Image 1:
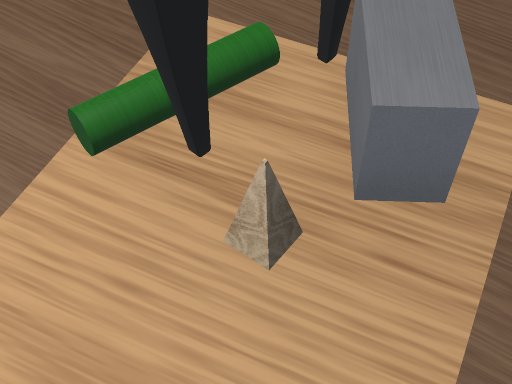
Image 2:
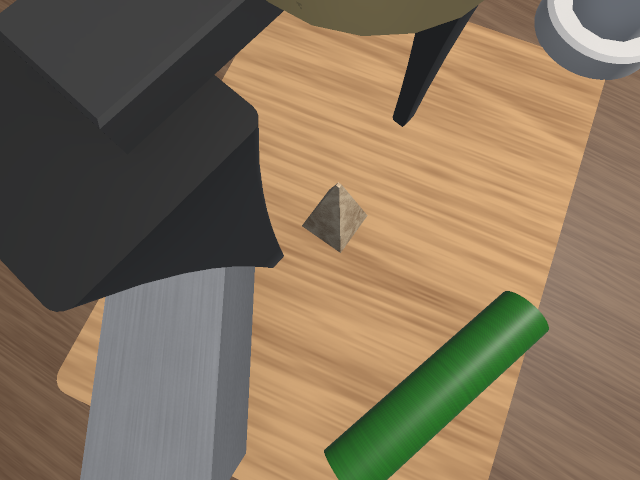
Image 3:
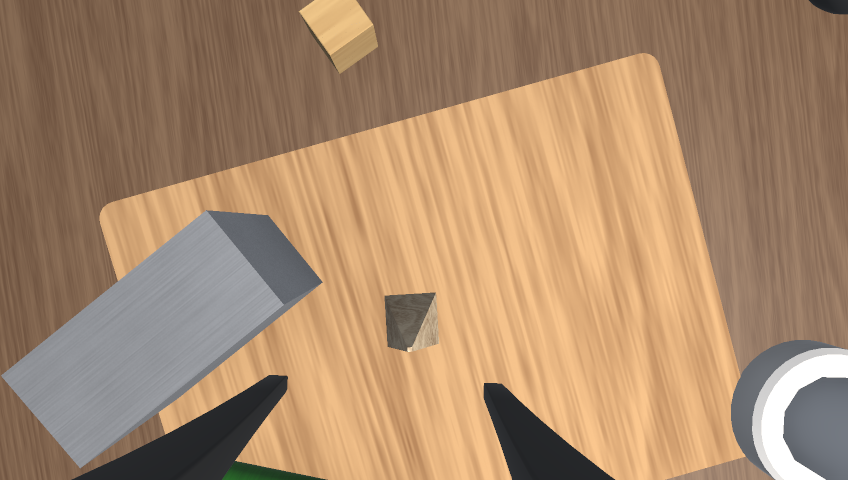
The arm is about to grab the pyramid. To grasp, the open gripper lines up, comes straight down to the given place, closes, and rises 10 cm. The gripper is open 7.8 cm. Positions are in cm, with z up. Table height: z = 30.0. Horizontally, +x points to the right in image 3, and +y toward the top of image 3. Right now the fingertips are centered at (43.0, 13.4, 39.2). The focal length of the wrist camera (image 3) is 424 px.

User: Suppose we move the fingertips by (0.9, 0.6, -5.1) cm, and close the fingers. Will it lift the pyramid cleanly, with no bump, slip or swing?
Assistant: Yes.
